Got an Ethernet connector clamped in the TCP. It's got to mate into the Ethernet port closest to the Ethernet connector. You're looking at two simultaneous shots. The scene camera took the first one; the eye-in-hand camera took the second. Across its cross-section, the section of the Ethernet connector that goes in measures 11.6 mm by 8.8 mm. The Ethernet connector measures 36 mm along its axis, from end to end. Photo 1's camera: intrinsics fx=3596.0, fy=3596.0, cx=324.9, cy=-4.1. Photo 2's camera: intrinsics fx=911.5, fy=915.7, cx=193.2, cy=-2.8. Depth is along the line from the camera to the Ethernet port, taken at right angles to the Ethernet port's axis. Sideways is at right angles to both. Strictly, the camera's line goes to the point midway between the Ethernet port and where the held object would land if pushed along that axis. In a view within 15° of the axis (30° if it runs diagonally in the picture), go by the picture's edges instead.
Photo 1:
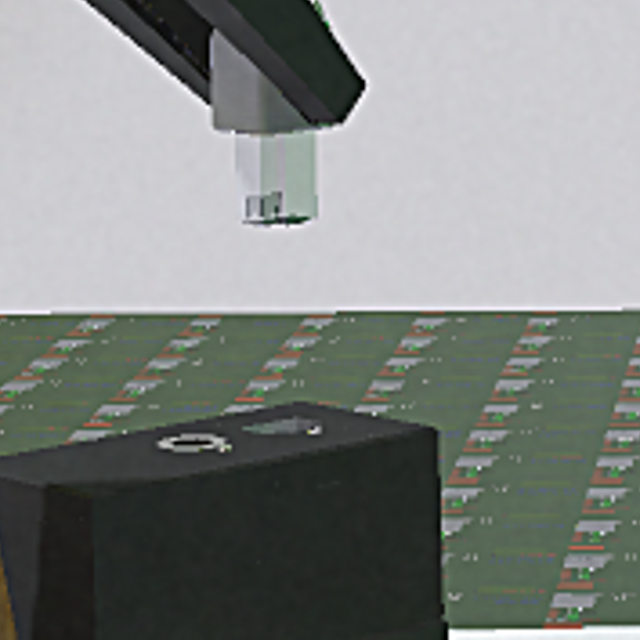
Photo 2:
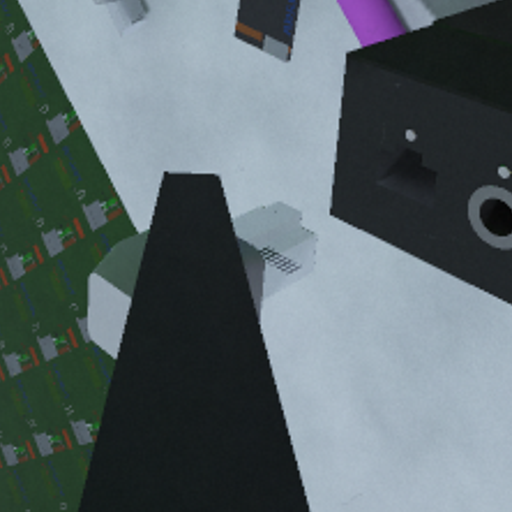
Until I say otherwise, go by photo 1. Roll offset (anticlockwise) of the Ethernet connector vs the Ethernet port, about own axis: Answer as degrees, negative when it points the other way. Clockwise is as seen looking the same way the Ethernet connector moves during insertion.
0
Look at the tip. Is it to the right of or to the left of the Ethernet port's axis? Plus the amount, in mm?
Right, 0.2 mm
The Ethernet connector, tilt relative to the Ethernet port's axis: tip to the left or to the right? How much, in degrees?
0 degrees
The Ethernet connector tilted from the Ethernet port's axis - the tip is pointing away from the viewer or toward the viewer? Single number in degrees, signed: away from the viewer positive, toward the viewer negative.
0
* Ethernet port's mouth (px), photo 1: [282, 425]
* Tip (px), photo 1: [277, 220]
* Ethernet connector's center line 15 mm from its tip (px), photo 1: [274, 128]
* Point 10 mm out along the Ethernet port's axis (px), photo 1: [280, 365]
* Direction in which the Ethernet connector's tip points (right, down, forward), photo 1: [0.03, 1.00, 0.08]
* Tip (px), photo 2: [288, 237]
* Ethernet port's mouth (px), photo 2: [405, 177]
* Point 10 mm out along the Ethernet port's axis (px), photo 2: [374, 193]
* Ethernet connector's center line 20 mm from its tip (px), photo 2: [199, 282]
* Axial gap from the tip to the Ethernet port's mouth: 33.6 mm
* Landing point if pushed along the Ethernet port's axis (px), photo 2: [404, 177]
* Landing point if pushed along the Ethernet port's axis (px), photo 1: [283, 425]
